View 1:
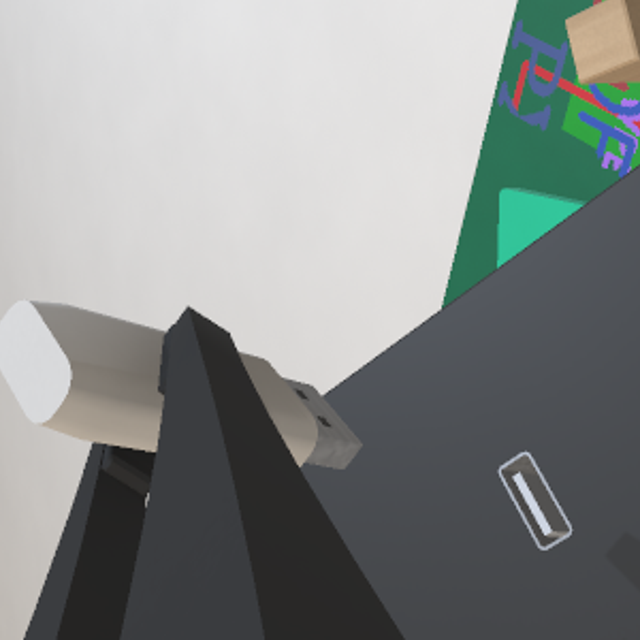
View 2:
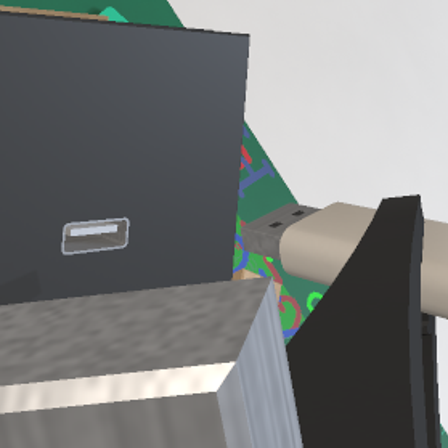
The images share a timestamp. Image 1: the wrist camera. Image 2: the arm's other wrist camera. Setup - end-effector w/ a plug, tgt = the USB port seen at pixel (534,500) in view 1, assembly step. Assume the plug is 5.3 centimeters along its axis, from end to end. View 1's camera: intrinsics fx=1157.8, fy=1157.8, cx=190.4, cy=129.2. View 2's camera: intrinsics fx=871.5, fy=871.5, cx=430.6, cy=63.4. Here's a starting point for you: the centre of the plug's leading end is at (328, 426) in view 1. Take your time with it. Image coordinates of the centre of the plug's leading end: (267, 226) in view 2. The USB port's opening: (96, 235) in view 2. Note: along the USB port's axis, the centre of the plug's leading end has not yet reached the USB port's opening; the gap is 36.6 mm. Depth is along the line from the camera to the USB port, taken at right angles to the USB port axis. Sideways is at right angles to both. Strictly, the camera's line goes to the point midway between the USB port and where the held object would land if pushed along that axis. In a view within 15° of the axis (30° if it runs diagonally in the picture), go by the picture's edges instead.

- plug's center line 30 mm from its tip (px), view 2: (394, 255)
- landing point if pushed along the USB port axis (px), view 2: (156, 194)
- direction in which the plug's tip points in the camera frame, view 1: [0.67, 0.31, 0.68]

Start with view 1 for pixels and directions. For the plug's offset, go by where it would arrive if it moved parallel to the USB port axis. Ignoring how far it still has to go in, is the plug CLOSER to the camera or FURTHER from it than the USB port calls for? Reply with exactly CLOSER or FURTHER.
FURTHER

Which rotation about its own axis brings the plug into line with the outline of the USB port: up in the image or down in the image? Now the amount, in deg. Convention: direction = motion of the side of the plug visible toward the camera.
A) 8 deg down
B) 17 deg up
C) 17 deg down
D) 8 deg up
C

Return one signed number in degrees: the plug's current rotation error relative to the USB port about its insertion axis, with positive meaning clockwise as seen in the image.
-17
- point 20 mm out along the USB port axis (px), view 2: (151, 256)
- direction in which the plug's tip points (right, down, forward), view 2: [-0.78, -0.04, 0.63]

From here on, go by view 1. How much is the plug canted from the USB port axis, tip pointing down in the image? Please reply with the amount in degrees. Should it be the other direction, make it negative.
1

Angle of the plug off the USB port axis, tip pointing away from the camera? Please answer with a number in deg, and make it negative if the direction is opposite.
-2
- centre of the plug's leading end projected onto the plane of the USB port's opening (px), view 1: (457, 450)
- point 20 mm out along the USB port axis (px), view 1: (471, 491)
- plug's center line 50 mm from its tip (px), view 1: (51, 364)
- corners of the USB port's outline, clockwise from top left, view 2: (65, 225), (127, 219), (125, 245), (63, 252)

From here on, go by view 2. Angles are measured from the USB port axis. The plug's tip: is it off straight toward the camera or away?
Toward, by 2°.

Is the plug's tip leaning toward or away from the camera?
It's leaning toward the camera.
